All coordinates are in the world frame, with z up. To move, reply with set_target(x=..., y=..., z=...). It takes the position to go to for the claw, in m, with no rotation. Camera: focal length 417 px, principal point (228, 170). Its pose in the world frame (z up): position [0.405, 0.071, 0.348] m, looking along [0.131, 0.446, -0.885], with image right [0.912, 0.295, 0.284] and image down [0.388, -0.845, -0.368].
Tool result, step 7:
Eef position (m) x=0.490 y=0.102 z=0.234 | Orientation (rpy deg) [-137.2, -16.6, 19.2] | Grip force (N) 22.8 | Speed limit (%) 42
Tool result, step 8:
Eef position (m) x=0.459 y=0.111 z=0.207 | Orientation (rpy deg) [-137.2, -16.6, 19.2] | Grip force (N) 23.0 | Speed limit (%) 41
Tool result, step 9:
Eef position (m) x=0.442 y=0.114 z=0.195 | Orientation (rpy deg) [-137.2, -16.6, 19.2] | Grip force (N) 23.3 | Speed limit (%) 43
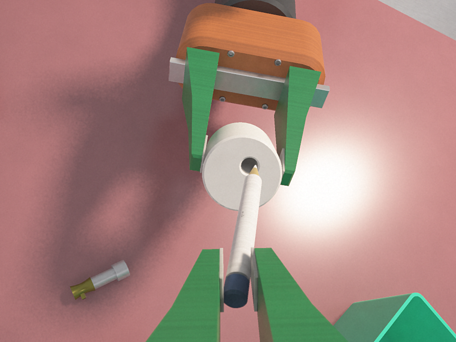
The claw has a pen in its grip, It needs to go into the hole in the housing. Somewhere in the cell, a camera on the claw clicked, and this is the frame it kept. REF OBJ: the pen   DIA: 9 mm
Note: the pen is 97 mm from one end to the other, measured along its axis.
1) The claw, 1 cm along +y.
set_target(x=0.442, y=0.124, z=0.195)
